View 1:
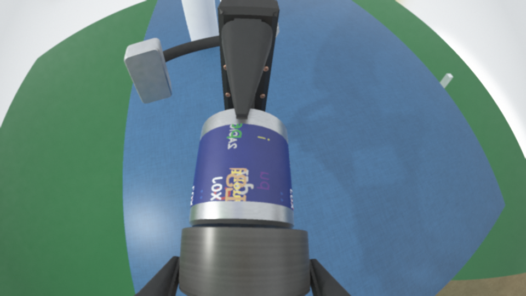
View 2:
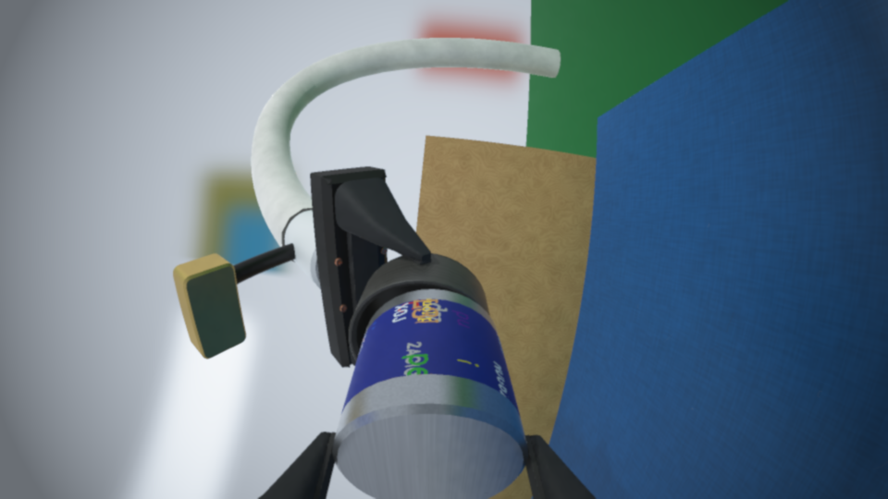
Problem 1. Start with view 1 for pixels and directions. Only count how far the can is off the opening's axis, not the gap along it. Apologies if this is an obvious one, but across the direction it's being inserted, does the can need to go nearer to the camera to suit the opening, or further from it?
nearer
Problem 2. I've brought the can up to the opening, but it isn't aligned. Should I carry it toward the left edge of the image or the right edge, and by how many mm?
The right edge, 2 mm
